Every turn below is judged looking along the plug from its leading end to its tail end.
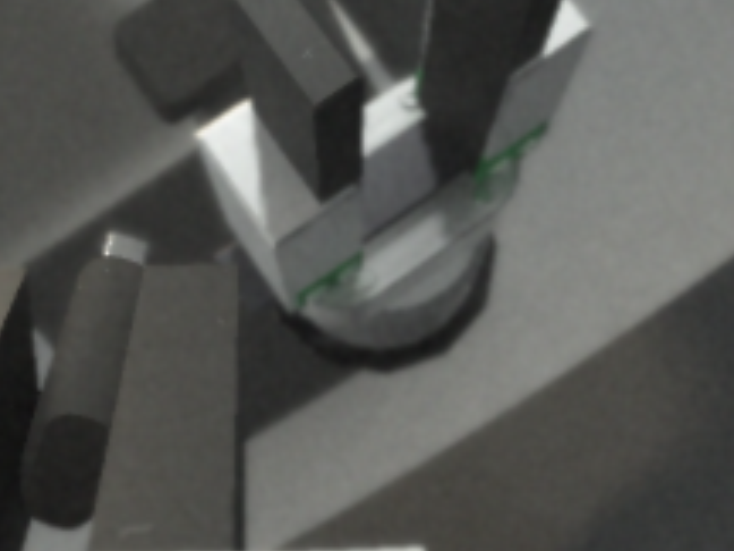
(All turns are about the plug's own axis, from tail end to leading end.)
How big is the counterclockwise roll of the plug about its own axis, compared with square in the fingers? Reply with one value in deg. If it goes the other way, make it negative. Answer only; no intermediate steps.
19
